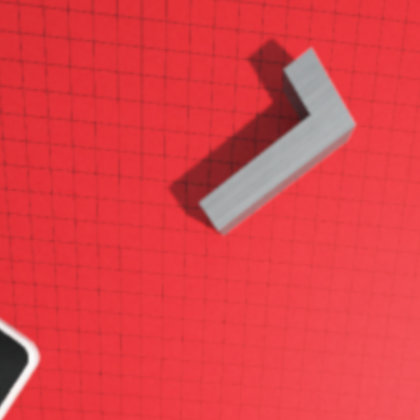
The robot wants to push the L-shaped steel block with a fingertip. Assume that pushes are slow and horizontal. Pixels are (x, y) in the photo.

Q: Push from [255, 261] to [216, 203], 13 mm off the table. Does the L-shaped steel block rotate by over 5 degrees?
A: Yes
